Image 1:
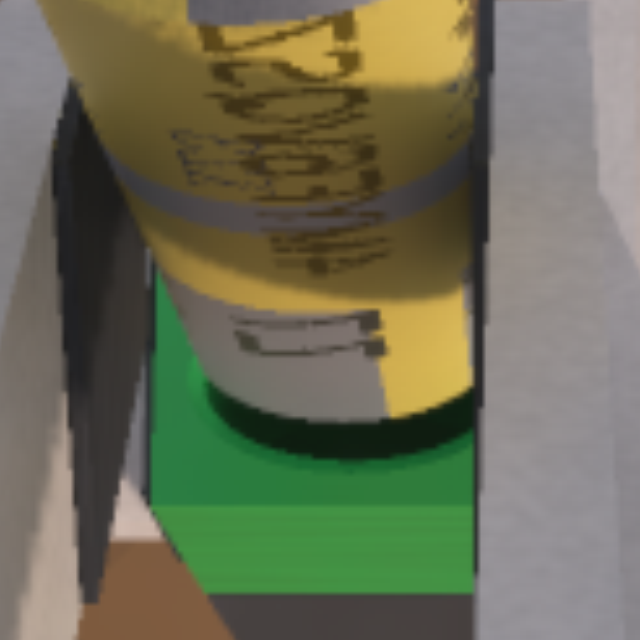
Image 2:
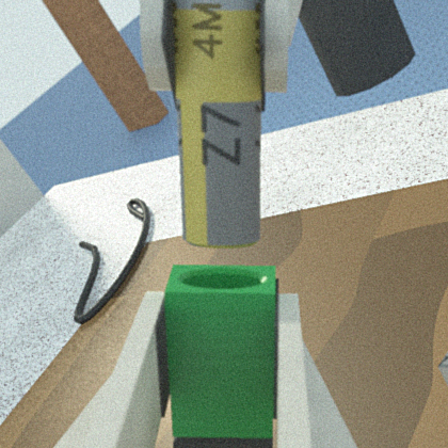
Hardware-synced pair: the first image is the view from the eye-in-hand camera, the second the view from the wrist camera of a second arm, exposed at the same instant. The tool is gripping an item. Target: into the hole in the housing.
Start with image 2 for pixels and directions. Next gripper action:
It's lined up and straight, so slide it straight in.
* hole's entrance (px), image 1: (351, 380)
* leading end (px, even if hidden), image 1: (344, 352)
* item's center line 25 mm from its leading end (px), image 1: (317, 244)
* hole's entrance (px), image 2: (222, 278)
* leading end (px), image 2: (221, 243)
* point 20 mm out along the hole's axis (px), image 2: (220, 181)
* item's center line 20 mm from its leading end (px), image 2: (219, 142)
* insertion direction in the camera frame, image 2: [-0.02, 0.89, 0.45]
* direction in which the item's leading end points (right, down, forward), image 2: [-0.02, 0.89, 0.45]
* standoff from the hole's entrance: 0.0076 m
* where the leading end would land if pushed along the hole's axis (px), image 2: (222, 278)
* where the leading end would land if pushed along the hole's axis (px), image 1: (351, 380)
